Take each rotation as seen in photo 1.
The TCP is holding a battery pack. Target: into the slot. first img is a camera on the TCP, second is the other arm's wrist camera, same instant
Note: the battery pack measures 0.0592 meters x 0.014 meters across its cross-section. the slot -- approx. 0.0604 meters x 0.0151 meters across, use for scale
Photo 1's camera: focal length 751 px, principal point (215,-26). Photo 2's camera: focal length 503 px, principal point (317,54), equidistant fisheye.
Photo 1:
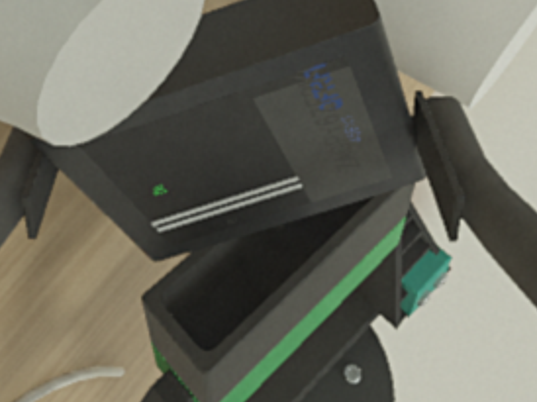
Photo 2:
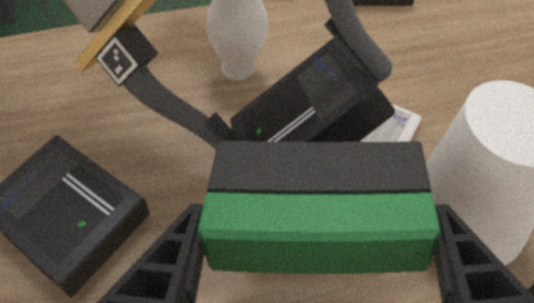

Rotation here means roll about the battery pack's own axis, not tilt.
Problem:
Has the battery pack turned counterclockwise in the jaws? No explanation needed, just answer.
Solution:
Yes

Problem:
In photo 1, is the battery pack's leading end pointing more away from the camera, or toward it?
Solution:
Away

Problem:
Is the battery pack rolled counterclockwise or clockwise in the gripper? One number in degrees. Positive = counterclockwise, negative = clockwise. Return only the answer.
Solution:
10

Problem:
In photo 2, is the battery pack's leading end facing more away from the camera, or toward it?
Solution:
Toward
